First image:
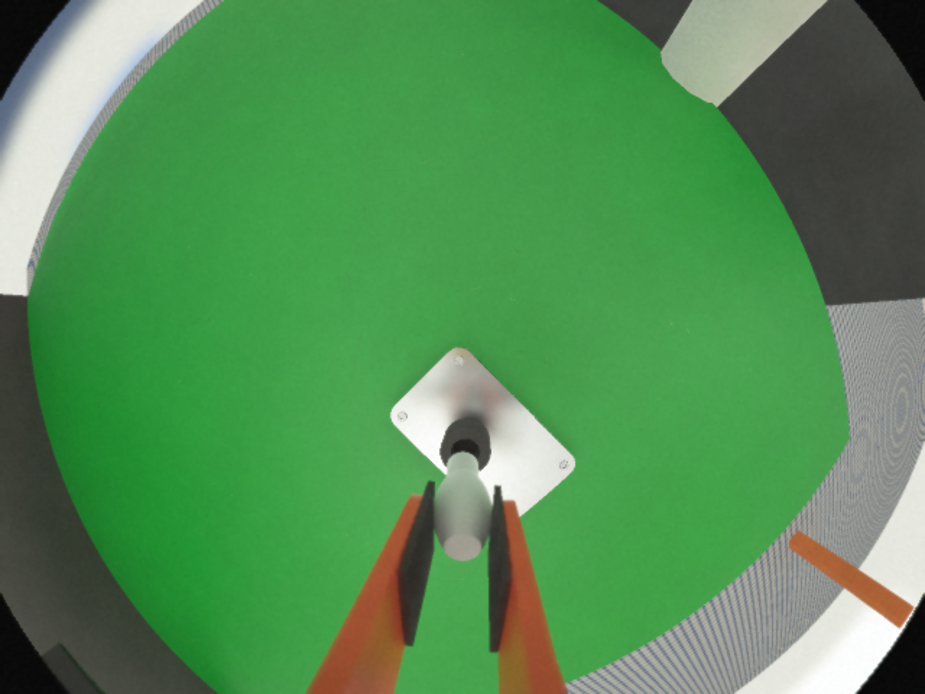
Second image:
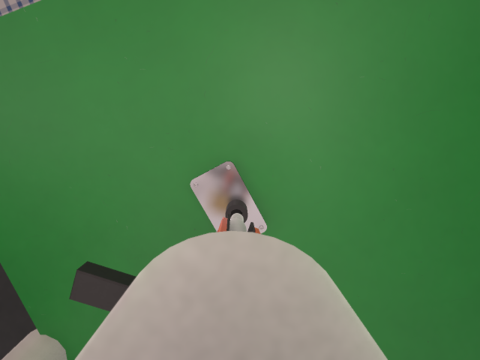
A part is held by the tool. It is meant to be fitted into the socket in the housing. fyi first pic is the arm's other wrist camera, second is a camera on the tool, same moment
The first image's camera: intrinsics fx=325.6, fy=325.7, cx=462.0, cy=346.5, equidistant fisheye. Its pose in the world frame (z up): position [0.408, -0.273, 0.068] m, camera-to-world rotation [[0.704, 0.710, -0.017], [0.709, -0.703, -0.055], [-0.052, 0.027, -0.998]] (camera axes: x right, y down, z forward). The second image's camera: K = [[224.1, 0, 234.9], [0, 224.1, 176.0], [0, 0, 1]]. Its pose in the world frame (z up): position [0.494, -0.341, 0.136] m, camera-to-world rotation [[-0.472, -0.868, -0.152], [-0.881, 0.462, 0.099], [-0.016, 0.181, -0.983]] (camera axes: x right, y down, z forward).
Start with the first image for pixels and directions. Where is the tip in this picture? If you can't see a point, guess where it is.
[462, 465]
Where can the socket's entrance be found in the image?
[465, 452]
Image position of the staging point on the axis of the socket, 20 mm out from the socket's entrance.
[462, 473]
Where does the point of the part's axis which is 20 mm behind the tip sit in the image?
[462, 493]
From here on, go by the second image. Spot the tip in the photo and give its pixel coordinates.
[237, 219]
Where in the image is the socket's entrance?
[236, 215]
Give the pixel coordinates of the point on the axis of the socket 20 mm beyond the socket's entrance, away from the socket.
[236, 224]
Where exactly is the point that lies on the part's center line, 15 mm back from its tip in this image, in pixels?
[236, 225]
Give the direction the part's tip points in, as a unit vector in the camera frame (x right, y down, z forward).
[0.05, -0.12, 0.99]
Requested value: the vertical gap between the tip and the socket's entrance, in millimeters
11
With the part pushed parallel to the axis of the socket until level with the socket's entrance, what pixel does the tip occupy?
[237, 214]
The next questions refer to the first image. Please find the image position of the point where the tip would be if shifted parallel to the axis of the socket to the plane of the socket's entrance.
[464, 454]
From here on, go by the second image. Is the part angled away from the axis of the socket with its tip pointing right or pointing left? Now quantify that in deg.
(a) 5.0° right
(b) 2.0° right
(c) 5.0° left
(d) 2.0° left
b
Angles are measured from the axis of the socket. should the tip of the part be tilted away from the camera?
no
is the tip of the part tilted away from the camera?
yes
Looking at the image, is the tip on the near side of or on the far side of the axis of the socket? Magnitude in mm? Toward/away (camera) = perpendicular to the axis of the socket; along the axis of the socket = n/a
1 mm to the near side
